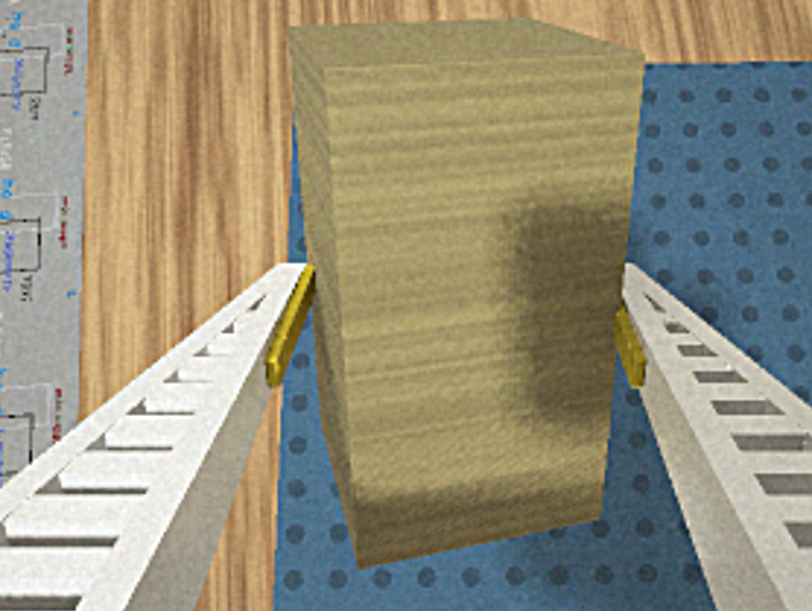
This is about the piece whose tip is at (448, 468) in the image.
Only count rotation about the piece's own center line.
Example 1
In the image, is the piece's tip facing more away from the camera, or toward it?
away
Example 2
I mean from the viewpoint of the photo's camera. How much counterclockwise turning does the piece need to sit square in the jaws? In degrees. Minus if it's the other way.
-17
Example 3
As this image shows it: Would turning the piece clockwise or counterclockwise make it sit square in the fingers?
clockwise
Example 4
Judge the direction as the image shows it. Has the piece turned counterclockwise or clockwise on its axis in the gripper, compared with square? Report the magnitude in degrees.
counterclockwise, 17°
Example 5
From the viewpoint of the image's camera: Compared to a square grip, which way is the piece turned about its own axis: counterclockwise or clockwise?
counterclockwise
